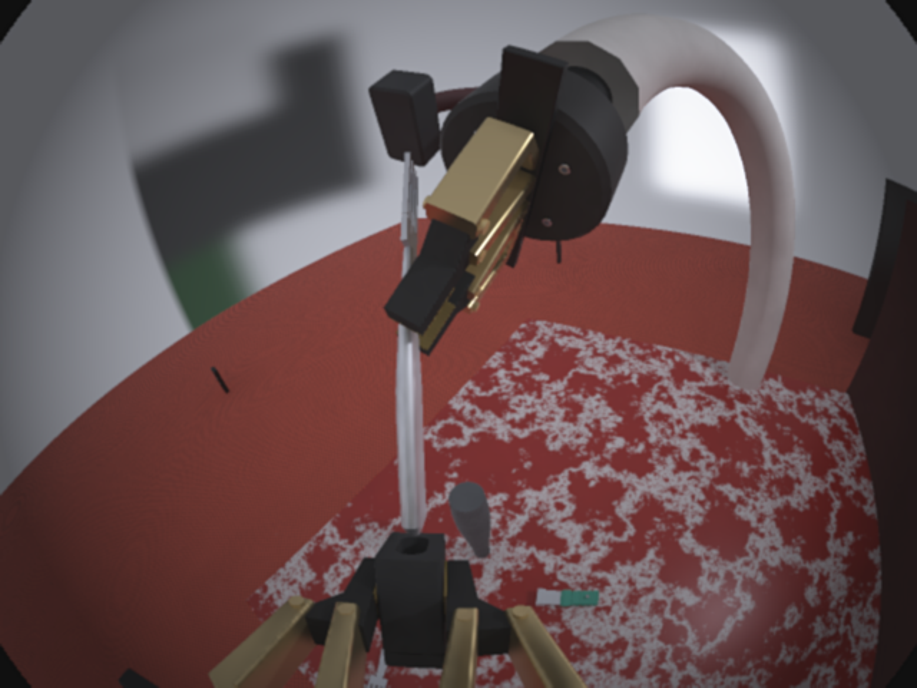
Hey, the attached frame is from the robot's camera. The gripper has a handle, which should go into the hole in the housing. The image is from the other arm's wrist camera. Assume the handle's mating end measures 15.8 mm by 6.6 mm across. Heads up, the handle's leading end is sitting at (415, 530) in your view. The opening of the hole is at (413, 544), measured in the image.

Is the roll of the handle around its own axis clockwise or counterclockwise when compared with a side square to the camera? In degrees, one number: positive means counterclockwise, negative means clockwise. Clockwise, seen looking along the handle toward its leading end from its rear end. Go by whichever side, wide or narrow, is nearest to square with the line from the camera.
-12
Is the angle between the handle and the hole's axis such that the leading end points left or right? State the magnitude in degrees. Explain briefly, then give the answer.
Leading end at (415, 530)
50 mm back along its center line: (409, 385)
If it were straight, that would be at (412, 386)
The difference has a component of 3.5 px left
At about 2.99 px/mm, that's 3.5 / 2.99 = 1.2 mm
Its rear end leans asin(1.2 / 50) = 1° that way, so its leading end points right
So: 1 degree right
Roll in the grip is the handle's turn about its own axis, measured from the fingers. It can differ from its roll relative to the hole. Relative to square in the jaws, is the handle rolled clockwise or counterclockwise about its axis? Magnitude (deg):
4 degrees clockwise
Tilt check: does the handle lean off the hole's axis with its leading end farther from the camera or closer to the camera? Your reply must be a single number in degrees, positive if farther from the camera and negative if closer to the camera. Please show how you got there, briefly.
If it were straight, the handle would be seen about 73° from end-on
It's seen about 67° from end-on
Its rear end leans 73 - 67 = 6° closer to the camera, so its leading end points farther from the camera
So: +6
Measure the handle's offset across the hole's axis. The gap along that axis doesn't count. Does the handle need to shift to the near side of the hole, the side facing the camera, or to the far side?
near
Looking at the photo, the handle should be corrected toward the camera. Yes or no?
Yes
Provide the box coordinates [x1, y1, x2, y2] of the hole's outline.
[395, 536, 429, 554]
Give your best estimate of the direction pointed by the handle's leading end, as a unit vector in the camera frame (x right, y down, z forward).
[0.03, 0.99, -0.14]
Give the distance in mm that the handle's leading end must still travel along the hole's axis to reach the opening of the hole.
4.4 mm
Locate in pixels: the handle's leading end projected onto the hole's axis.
(412, 532)
